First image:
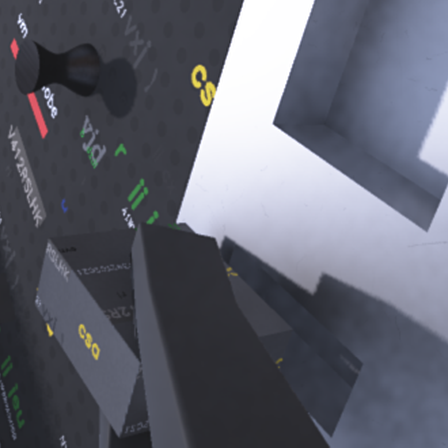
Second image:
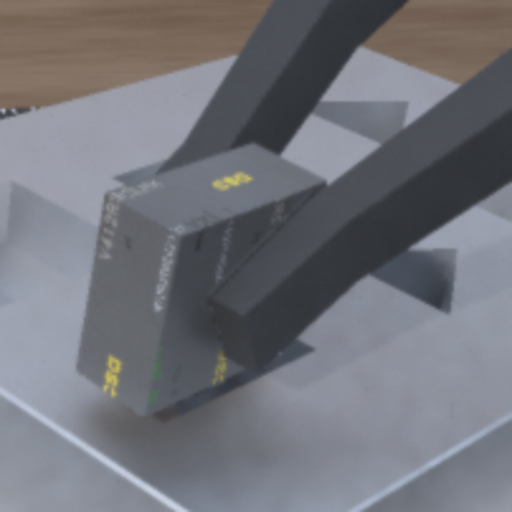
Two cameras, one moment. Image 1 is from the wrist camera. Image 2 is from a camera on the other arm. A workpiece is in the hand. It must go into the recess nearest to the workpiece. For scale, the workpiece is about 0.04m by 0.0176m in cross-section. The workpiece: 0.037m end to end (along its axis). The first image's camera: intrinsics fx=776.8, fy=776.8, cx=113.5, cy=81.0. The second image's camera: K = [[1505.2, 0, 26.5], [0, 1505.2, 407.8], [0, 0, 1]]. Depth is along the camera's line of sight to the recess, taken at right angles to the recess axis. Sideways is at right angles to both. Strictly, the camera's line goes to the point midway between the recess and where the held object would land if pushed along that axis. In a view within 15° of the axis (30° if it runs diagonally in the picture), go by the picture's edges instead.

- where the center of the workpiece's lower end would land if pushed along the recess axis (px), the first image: (241, 300)
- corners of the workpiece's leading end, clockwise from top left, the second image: (75, 371), (215, 310), (283, 351), (144, 418)
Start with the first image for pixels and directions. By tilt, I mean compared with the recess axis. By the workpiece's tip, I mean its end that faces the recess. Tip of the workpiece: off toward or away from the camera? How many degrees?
Toward, 1.5°
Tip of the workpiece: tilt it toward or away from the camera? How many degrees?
Away, 1.5°
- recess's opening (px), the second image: (216, 360)
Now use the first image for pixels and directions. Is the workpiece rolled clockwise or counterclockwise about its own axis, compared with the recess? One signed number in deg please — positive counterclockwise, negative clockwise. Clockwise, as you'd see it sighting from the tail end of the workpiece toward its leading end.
0.0
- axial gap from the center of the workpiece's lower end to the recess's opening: 5.0 mm
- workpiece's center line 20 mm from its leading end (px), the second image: (201, 269)
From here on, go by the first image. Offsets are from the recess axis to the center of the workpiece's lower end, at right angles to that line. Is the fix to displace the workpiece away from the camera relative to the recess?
No
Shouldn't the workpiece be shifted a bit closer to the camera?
Yes
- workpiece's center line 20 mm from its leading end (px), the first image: (150, 317)
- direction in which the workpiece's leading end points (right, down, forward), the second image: [-0.12, 0.81, 0.57]
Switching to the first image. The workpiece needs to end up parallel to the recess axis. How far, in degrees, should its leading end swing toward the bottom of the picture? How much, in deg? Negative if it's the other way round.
1.5
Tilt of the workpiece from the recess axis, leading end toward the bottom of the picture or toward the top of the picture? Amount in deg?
1.5 degrees up
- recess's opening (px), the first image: (279, 333)
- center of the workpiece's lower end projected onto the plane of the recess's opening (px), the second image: (178, 383)
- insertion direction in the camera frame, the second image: [-0.09, 0.83, 0.55]
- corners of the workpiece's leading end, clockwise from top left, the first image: (185, 222), (293, 329), (269, 397), (168, 282)
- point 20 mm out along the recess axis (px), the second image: (234, 270)
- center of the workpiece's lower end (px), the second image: (182, 361)
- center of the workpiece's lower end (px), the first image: (224, 303)
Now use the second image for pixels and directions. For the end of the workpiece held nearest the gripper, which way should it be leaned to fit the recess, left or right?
left
